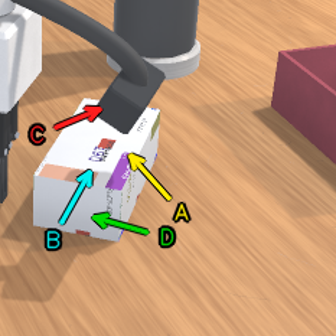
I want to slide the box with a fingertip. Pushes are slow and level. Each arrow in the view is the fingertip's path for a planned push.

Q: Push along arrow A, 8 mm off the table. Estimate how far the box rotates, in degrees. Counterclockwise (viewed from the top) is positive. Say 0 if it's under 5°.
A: 21
